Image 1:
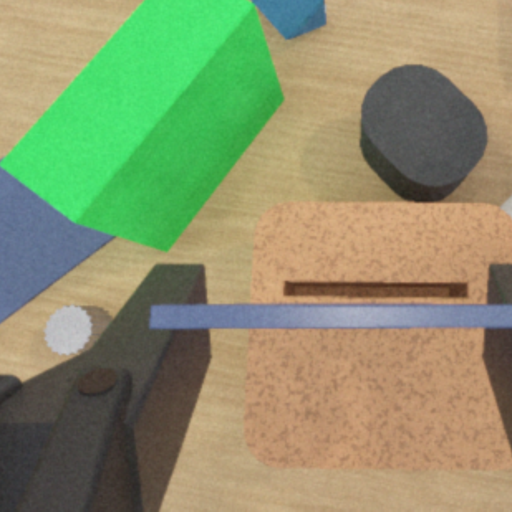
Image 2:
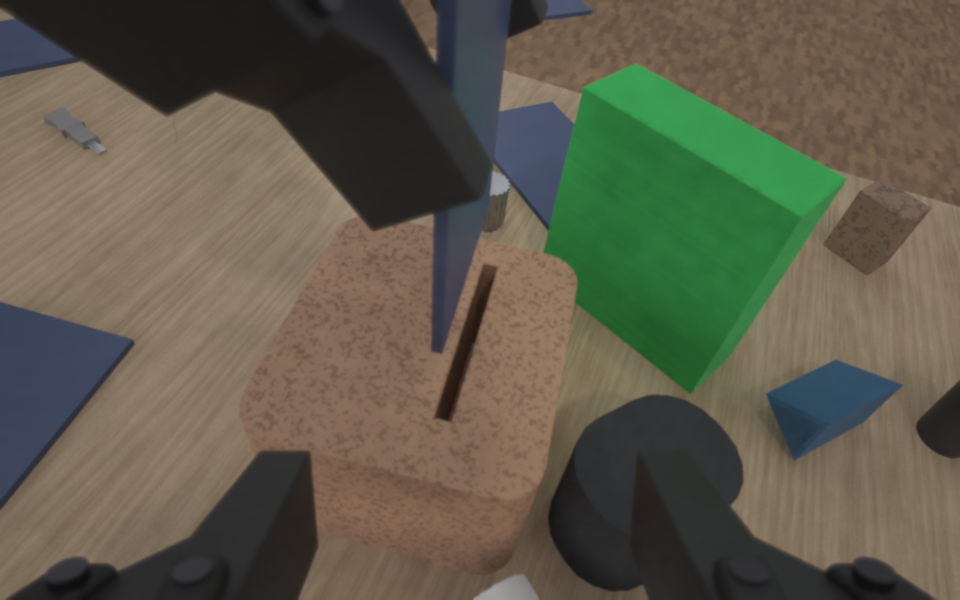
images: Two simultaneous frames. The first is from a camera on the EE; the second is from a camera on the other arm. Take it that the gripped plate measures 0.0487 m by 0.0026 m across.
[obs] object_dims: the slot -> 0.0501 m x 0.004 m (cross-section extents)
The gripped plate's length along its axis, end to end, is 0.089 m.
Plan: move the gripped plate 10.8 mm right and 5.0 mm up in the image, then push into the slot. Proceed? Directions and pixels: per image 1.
Not yet. Swing the gripped plate's tail end 3 degrees left, pivoting on its leading end. Then make that move, and guide it straight in.

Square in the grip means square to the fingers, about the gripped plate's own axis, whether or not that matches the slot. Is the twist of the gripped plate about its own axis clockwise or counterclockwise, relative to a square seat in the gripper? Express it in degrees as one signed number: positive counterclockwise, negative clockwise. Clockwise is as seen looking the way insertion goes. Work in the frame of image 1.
0
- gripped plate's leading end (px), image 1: [334, 308]
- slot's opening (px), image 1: [375, 289]
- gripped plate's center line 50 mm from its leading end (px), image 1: [344, 311]
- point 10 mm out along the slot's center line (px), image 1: [377, 288]
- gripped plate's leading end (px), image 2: [462, 273]
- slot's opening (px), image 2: [469, 333]
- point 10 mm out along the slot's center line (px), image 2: [473, 306]
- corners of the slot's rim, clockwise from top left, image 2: [484, 262], [498, 265], [451, 421], [434, 416]
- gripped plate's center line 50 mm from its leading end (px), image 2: [475, 96]
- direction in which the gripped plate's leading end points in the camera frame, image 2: [-0.07, 0.62, 0.78]
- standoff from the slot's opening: 8.6 mm
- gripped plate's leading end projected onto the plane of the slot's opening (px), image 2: [459, 296]
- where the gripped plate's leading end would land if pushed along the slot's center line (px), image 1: [335, 308]

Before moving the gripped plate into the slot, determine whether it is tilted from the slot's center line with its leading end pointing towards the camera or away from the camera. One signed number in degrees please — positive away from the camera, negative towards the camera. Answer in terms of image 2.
+3

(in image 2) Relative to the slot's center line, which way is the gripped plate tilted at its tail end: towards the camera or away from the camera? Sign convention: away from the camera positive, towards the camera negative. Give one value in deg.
-3
